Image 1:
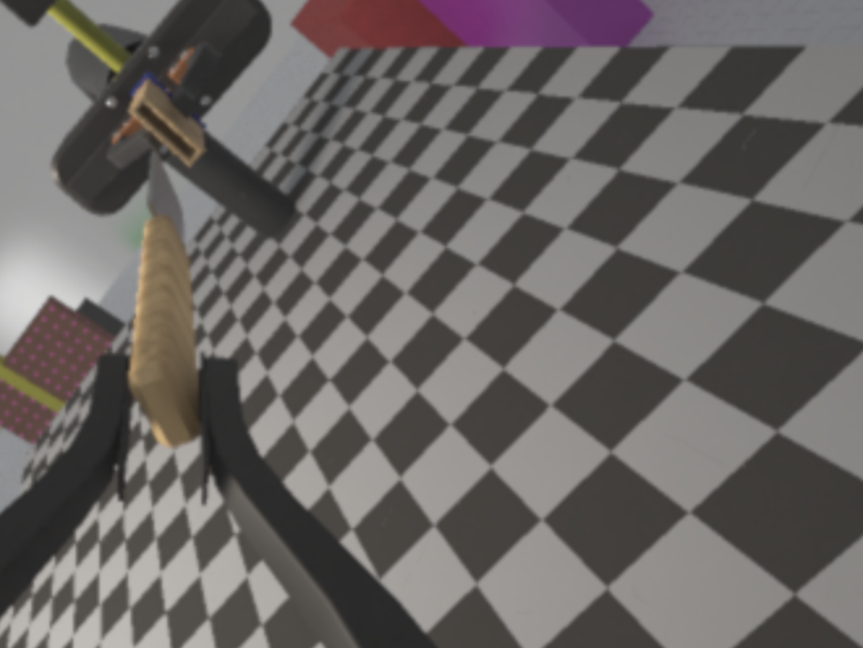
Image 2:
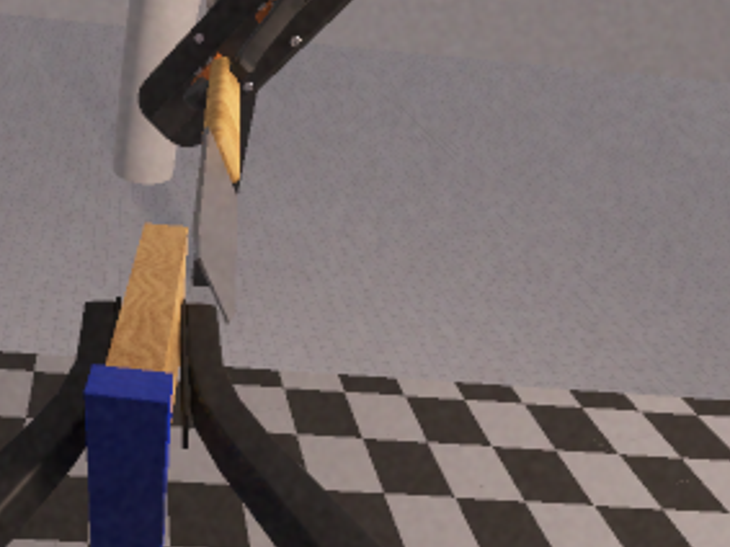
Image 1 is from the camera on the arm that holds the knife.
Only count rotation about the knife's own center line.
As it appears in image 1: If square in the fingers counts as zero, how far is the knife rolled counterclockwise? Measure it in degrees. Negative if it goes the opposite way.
25
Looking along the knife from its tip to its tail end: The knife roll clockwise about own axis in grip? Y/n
Yes
